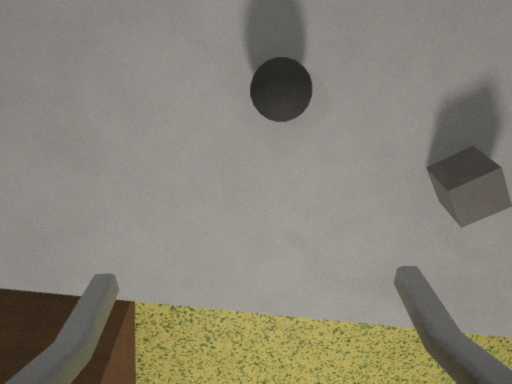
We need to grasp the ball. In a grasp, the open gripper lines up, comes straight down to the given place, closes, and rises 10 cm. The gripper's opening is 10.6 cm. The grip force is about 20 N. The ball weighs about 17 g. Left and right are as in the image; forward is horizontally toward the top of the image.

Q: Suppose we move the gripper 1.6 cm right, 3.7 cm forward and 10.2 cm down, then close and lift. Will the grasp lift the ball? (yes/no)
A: no

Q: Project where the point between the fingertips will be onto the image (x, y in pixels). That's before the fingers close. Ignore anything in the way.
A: (282, 104)
